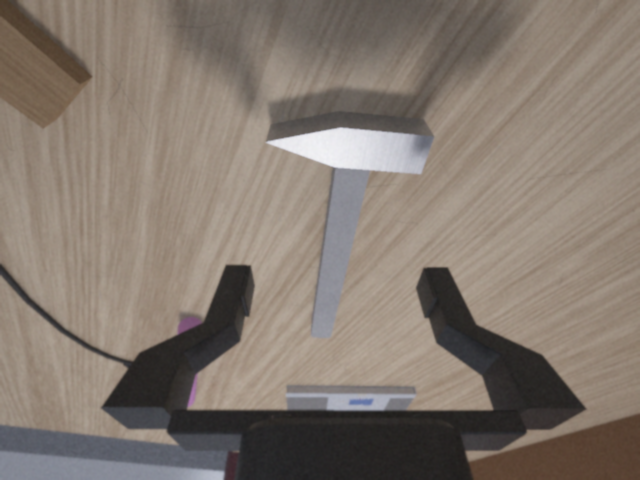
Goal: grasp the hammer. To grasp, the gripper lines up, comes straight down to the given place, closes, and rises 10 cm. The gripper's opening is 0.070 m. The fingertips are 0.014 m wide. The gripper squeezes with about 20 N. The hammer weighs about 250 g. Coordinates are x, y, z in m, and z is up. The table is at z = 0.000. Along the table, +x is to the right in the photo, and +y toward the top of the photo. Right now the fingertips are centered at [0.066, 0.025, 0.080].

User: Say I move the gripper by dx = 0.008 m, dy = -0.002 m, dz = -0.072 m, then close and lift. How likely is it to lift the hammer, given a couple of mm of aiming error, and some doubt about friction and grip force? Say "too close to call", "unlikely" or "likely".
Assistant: likely

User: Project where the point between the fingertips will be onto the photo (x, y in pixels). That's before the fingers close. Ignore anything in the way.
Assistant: [344, 184]

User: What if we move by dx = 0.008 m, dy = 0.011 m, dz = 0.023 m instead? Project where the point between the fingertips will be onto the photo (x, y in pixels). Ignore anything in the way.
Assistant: [365, 307]

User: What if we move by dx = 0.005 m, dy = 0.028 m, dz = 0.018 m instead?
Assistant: [356, 264]

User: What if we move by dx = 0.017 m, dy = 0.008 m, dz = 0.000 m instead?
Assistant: [380, 263]

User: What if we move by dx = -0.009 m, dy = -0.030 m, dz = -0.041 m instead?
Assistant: [316, 254]
